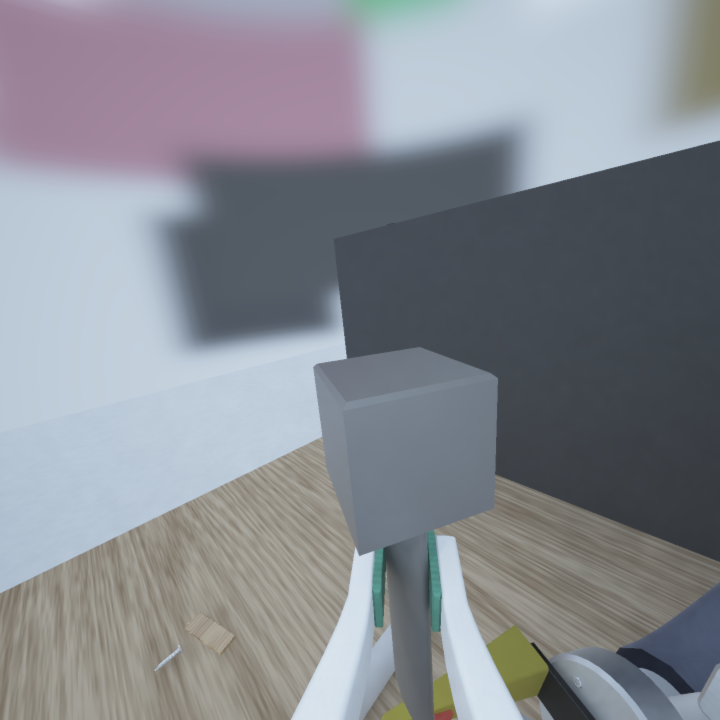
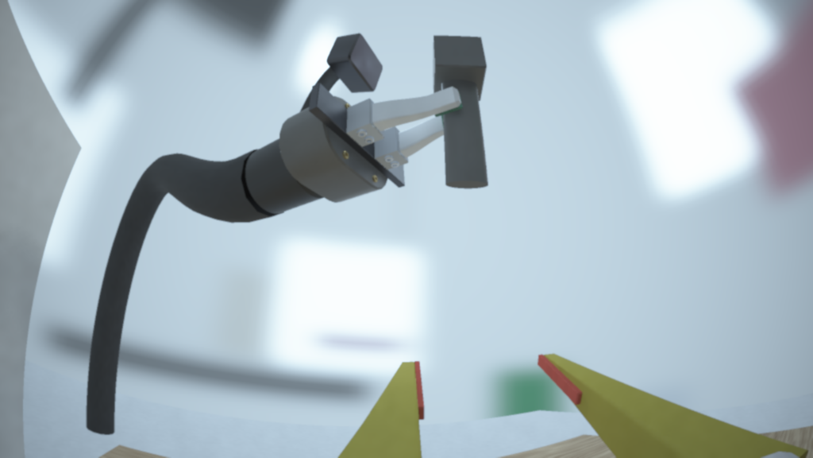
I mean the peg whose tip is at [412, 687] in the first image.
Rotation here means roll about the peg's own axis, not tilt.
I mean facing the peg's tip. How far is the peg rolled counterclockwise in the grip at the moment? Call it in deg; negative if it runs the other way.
-25
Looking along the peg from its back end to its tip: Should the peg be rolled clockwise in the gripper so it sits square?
yes
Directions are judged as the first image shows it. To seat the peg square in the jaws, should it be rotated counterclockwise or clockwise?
clockwise
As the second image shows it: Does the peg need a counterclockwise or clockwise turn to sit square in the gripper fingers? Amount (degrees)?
25° counterclockwise
